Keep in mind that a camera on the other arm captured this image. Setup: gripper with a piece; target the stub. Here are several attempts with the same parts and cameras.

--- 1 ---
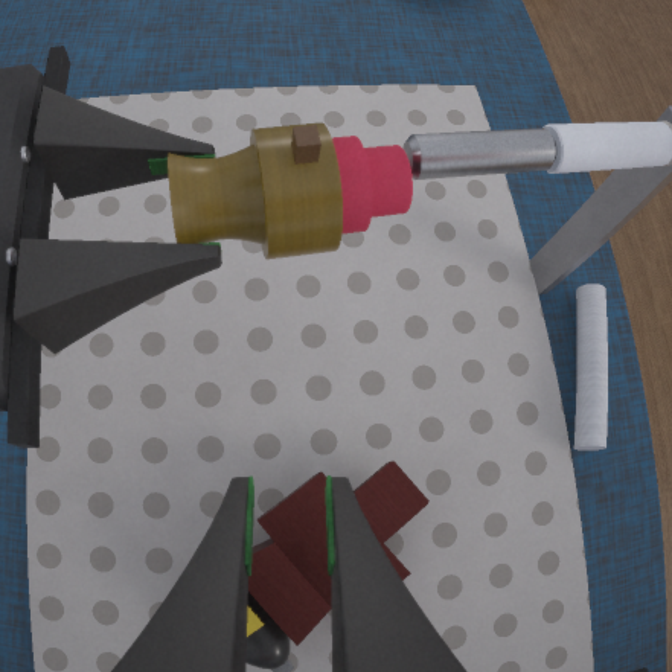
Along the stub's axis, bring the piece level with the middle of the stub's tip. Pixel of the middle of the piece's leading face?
(410, 178)

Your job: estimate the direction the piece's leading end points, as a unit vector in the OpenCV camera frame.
[0.99, -0.11, 0.10]

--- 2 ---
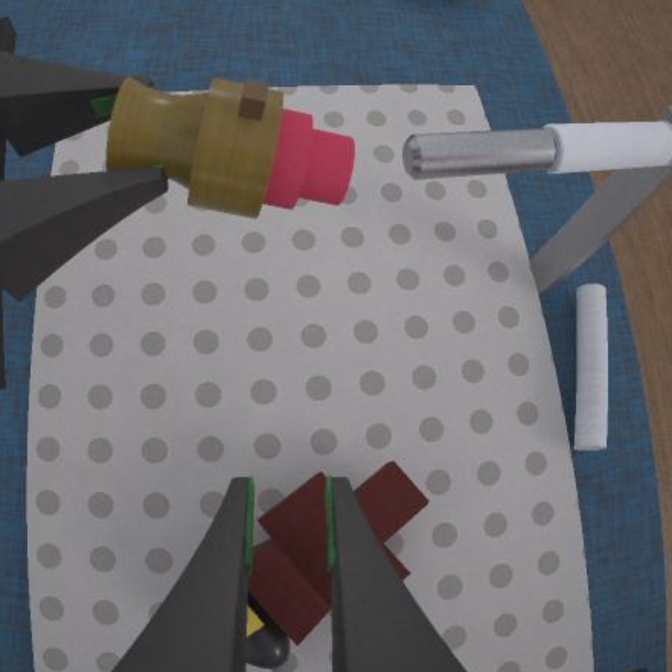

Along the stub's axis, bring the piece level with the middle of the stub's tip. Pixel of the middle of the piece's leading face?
(409, 166)

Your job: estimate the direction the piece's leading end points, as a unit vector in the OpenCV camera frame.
[0.98, 0.19, 0.10]

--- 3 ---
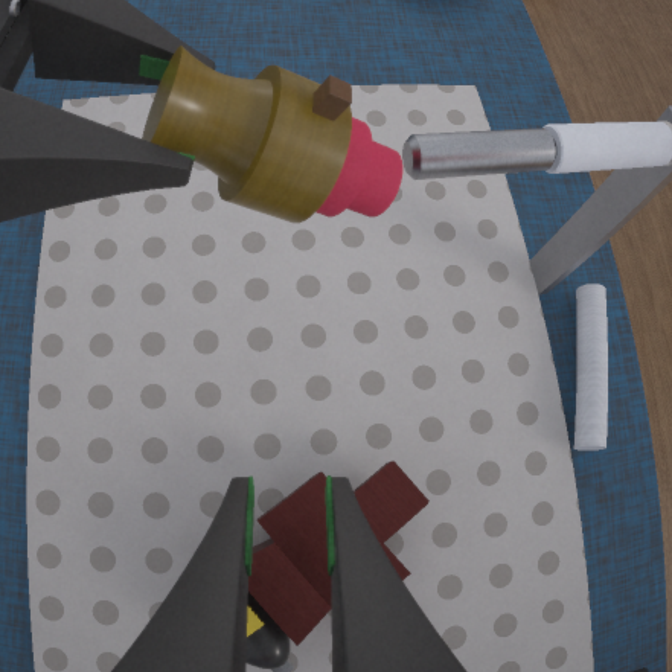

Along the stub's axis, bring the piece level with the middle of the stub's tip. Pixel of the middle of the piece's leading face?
(416, 180)

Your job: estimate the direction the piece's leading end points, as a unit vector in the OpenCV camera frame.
[0.89, 0.29, 0.36]

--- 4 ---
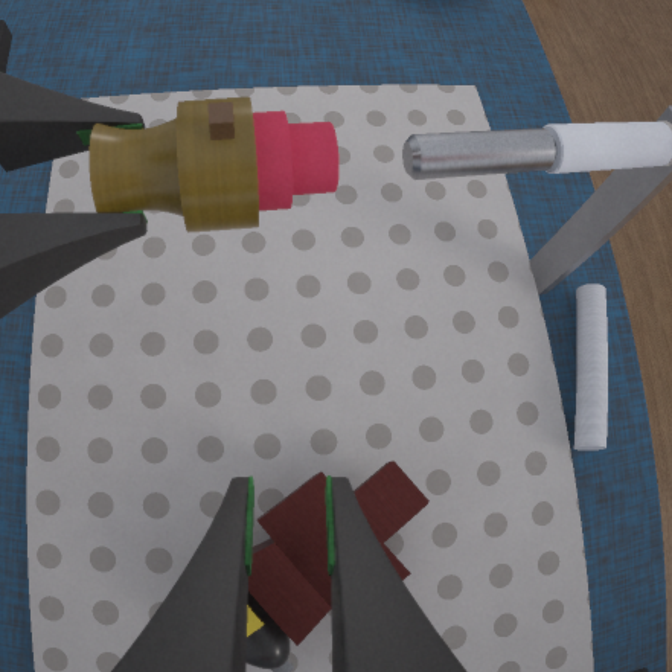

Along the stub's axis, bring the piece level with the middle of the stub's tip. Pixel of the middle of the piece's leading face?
(409, 151)

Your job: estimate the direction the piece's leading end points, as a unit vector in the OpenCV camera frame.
[0.99, -0.07, 0.07]

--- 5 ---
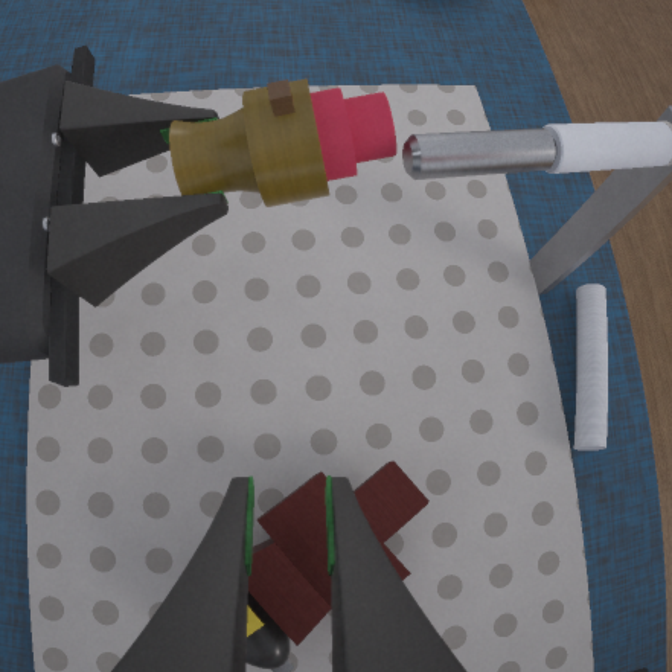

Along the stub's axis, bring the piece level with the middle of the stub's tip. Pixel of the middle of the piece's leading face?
(397, 123)

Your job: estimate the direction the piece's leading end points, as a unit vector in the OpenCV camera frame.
[0.98, -0.18, -0.11]

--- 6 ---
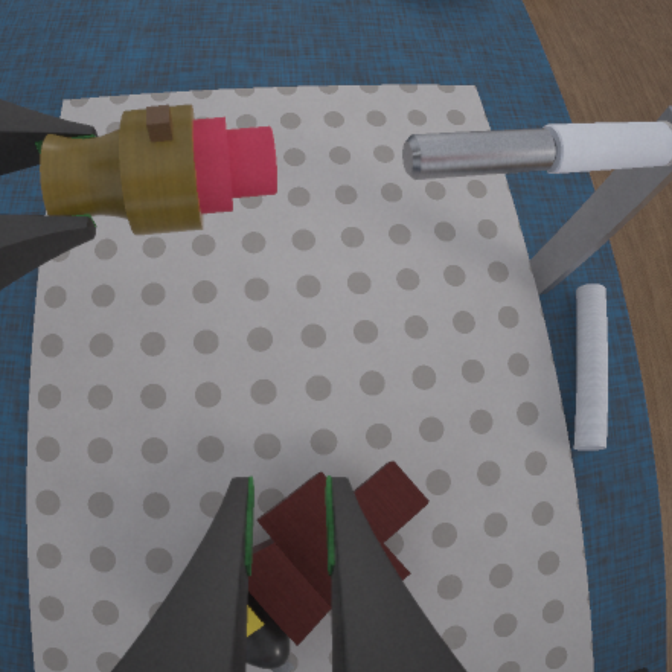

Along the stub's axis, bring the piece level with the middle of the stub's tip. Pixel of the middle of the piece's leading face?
(401, 151)

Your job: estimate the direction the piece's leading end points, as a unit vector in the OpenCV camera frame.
[0.99, -0.09, 0.08]

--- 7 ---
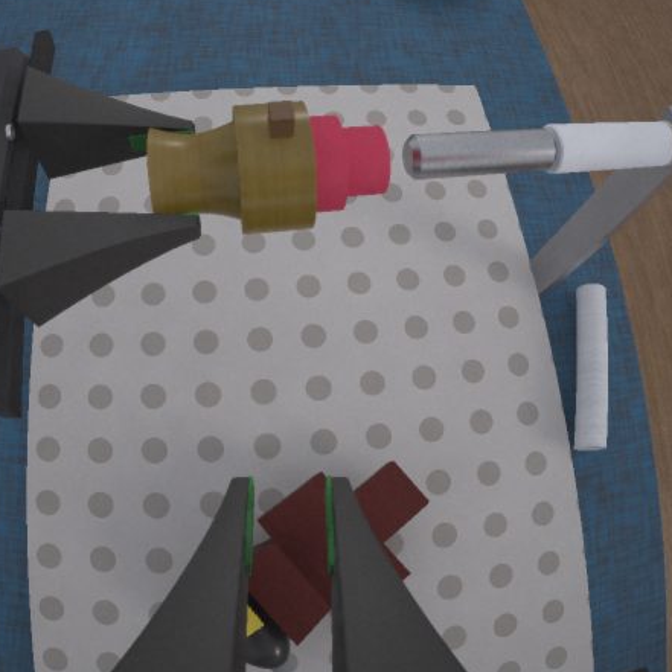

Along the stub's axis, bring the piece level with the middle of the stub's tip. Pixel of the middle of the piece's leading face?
(407, 157)

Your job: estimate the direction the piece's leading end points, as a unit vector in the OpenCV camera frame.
[0.99, -0.09, 0.08]

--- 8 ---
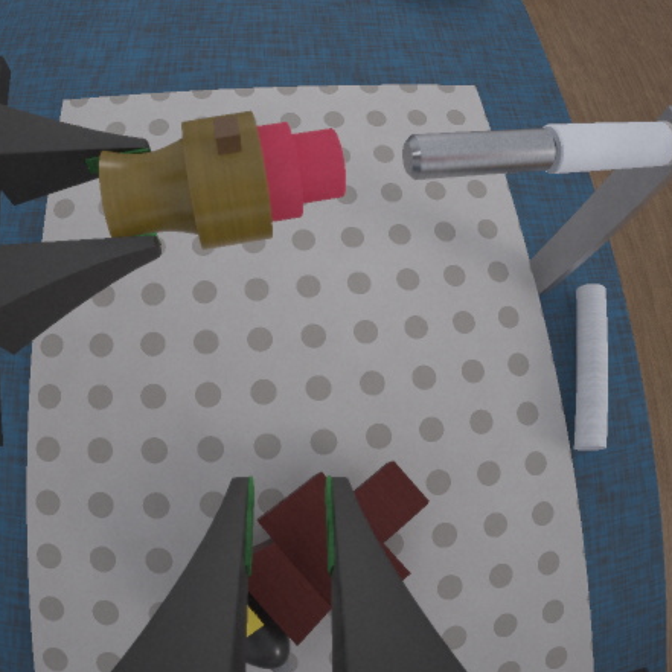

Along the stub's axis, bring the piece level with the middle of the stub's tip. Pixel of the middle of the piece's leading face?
(407, 157)

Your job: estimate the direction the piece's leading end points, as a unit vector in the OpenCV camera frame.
[0.98, -0.16, 0.08]
